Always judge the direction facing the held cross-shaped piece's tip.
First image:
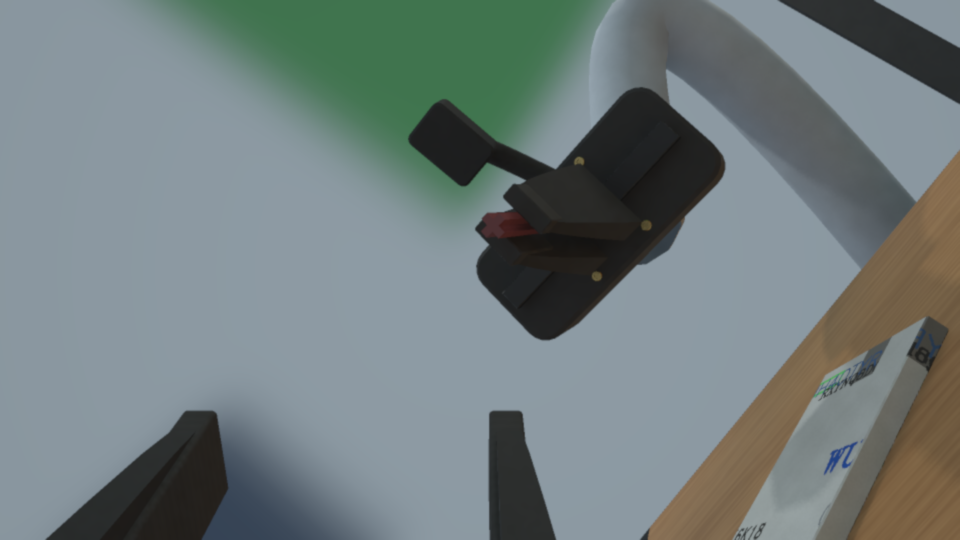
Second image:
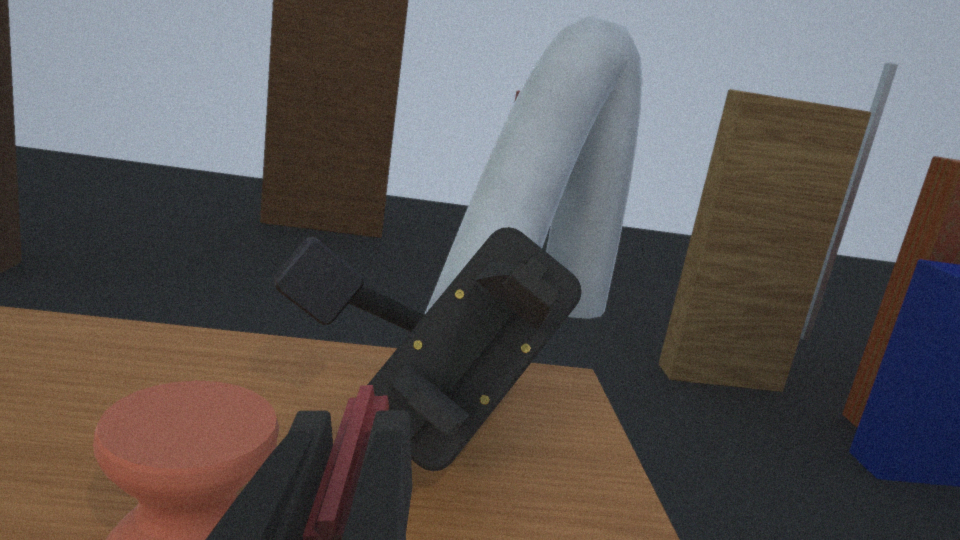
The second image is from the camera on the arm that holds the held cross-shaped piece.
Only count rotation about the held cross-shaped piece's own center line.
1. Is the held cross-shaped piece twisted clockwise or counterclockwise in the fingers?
Clockwise
